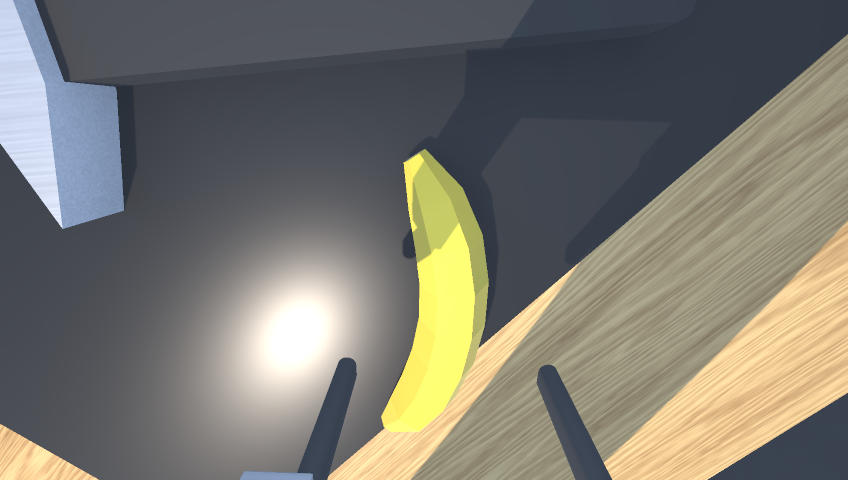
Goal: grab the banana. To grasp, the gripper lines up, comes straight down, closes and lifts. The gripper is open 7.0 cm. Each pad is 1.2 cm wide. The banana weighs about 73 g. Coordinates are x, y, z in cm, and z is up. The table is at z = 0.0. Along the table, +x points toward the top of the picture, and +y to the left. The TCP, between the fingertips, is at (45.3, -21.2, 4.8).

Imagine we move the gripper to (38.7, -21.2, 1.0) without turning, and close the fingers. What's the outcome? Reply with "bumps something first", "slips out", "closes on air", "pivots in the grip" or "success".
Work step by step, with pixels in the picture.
Open fingertips: (377, 423) and (505, 427)
Their height above the table: 1.0 cm
Way in: clear.
The fingers overlap it by 0.9 cm from their tips.
They meet a corner or a slope.
That's too steep for friction to hold.
Answer: slips out
